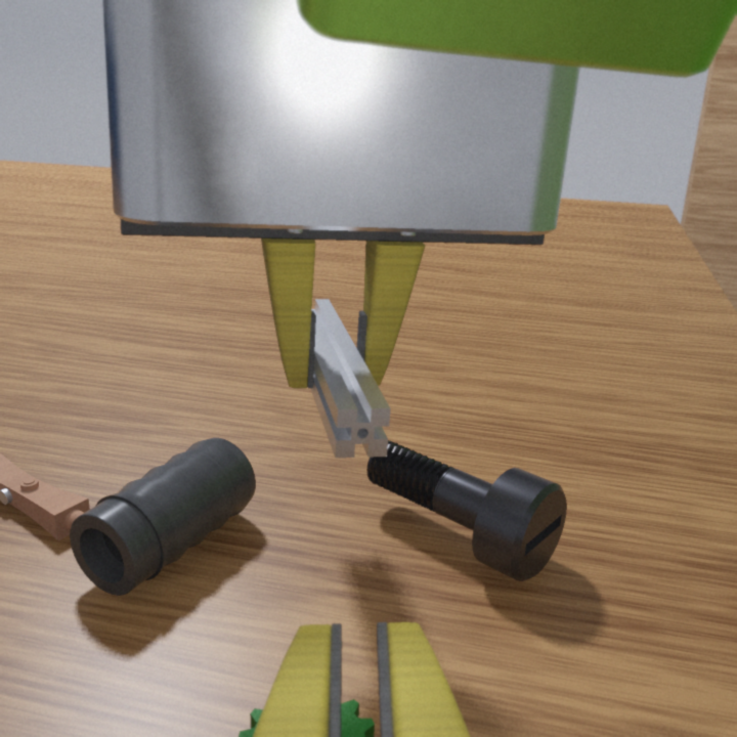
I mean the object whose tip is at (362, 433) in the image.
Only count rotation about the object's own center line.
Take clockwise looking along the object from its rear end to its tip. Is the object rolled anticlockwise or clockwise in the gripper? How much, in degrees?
0°

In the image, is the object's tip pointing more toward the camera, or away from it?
toward
